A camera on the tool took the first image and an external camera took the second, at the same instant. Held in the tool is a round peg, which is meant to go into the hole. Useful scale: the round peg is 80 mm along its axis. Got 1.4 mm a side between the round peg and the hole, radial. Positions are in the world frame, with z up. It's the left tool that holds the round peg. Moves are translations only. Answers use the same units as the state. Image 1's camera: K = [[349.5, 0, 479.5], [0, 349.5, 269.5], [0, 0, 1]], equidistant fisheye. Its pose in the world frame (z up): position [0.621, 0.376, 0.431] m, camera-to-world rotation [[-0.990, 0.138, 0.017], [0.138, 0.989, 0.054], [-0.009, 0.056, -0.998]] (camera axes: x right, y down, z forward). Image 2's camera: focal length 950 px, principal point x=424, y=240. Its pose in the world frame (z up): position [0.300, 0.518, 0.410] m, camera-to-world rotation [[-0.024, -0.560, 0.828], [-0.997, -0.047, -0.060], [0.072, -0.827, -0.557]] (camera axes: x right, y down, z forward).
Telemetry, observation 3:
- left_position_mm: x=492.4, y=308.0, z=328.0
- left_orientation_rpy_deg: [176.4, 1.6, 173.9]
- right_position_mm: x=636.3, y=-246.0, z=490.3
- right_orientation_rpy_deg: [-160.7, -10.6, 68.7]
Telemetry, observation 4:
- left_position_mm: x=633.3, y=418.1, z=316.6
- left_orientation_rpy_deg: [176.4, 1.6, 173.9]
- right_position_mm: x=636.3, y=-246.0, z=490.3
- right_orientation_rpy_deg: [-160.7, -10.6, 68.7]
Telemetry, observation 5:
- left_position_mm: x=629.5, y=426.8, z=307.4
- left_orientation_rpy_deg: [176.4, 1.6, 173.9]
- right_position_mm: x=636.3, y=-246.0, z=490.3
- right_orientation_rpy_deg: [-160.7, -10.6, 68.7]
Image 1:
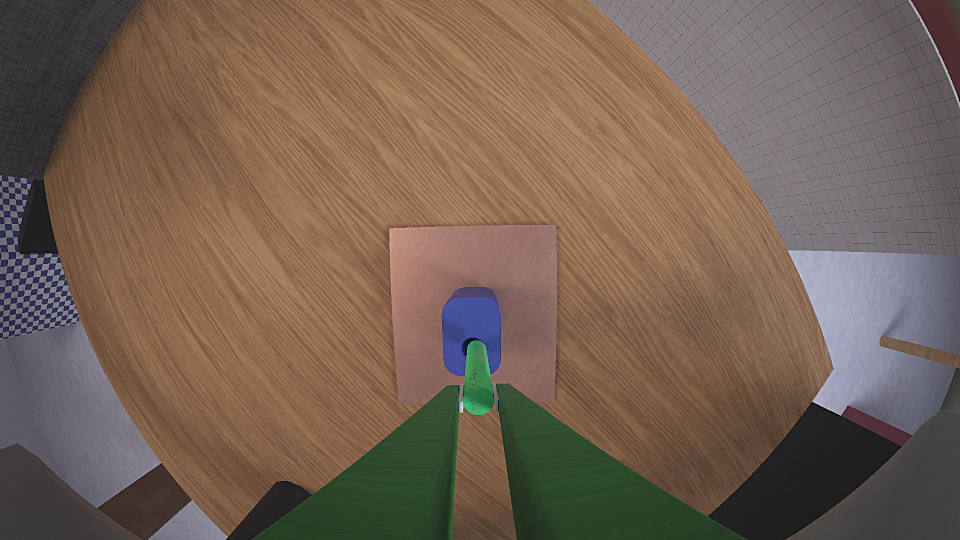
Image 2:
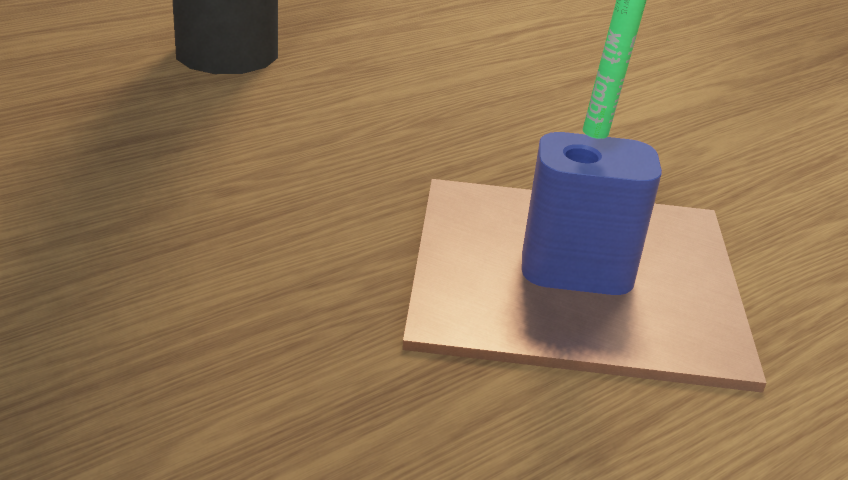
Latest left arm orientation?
[176.4, 1.6, 173.9]
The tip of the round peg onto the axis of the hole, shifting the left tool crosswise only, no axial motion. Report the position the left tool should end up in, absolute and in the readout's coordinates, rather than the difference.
x=632.5, y=429.6, z=307.4
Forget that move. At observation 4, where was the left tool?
x=633.3, y=418.1, z=316.6
